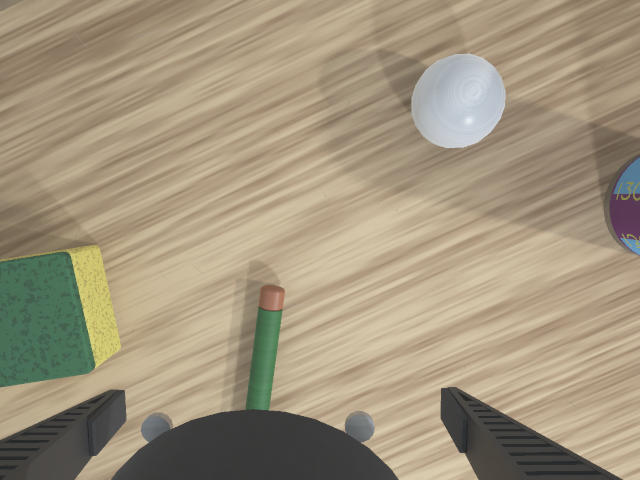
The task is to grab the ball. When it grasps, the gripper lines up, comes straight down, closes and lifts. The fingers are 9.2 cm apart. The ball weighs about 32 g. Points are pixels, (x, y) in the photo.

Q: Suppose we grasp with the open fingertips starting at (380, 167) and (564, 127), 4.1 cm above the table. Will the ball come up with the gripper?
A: No.
